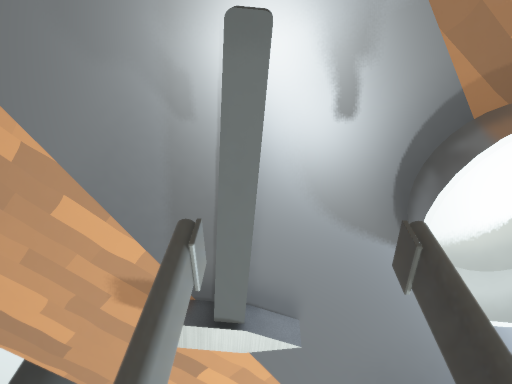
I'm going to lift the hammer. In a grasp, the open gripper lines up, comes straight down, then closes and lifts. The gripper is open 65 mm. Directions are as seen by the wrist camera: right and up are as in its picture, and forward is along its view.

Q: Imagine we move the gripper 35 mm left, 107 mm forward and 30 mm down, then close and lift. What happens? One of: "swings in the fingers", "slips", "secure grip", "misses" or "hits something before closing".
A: secure grip
